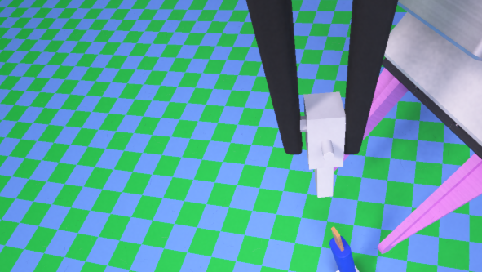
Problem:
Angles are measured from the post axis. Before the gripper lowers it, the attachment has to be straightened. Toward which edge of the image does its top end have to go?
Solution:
Left

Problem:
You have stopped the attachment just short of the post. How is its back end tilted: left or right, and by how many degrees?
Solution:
Right, 10.6°

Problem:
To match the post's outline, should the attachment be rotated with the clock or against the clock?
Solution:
against

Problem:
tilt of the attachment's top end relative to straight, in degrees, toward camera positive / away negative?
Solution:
-9.3°

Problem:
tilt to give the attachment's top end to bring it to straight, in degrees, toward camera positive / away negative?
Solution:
+9.3°

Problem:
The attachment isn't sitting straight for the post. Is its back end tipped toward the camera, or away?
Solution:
Away

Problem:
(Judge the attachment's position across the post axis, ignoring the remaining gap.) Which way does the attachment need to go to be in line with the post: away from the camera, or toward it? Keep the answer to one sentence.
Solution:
It needs to go away from the camera.

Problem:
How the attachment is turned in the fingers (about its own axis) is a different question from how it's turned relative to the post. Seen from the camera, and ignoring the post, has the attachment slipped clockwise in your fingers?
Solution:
No

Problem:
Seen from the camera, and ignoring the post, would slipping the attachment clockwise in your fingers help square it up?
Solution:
Yes
